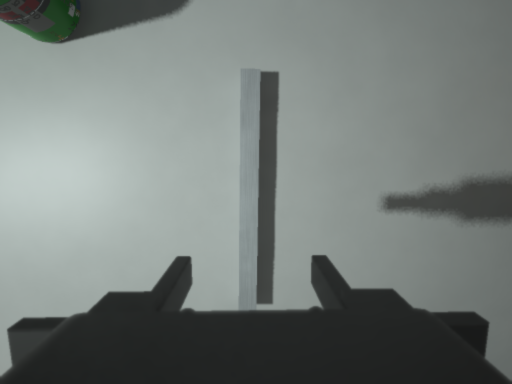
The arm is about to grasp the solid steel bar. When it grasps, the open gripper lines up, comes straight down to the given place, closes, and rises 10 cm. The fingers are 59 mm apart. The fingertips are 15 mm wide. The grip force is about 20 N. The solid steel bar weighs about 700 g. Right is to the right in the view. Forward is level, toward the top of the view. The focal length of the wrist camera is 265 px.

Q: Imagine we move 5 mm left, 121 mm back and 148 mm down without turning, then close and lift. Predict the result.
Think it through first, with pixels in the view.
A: Open fingertips: (220, 316) and (273, 315)
Their height above the table: 9 mm
Way in: clear.
Between the pads: nothing. They close 2 mm to the side of it.
Answer: The fingers miss it, and close on air.

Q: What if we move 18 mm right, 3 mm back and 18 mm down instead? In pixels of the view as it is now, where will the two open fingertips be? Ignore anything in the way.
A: (231, 260) and (334, 259)

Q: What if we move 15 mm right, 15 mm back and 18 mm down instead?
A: (226, 280) and (329, 279)

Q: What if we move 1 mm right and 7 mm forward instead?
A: (193, 256) and (312, 255)

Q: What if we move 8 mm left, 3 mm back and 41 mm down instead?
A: (193, 247) and (283, 246)

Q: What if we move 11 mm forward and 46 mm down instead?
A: (207, 225) and (295, 224)

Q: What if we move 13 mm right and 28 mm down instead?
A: (224, 250) and (321, 249)

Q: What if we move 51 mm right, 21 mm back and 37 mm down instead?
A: (284, 276) and (374, 275)

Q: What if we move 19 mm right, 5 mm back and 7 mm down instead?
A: (231, 272) and (342, 271)
